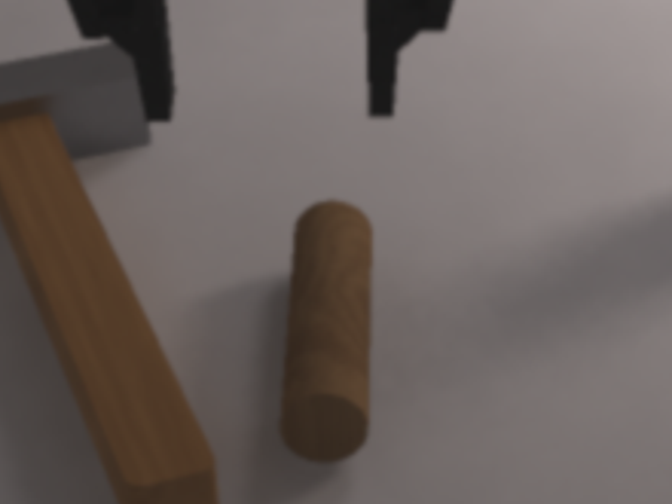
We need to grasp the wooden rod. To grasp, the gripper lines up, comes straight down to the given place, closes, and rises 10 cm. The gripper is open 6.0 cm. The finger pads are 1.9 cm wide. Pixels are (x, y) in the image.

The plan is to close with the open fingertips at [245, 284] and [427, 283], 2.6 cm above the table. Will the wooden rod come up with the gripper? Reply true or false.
false
